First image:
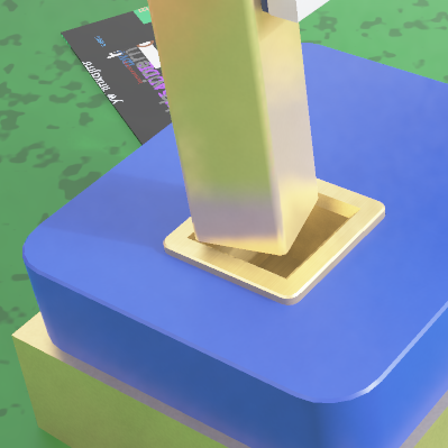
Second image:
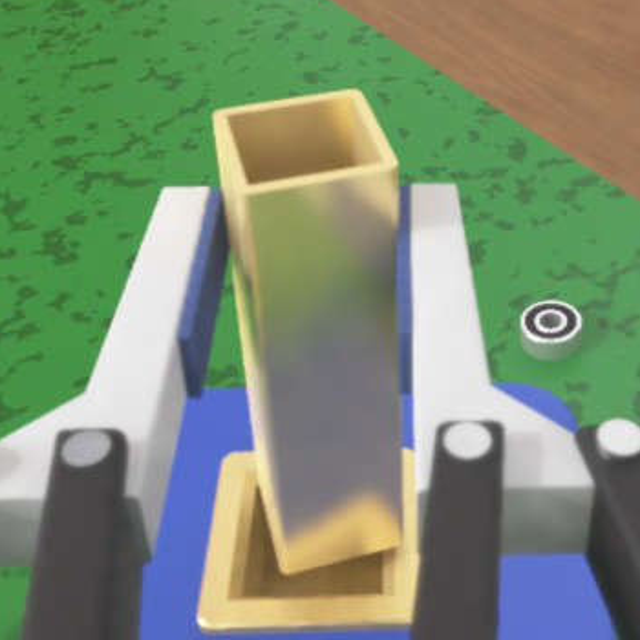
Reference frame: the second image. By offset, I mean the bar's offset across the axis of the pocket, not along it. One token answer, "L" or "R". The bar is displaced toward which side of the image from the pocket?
R
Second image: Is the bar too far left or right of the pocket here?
right
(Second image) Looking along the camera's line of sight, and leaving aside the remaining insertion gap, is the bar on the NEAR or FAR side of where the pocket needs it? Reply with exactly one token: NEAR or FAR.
FAR
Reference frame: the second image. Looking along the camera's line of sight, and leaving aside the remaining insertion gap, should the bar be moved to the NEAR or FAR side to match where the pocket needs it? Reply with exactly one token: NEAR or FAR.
NEAR
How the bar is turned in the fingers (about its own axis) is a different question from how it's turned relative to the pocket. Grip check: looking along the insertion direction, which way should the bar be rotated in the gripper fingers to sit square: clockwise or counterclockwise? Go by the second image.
Clockwise
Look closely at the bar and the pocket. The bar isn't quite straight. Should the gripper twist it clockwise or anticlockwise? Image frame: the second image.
clockwise
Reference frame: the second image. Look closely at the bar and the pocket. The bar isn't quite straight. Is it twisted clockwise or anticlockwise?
anticlockwise
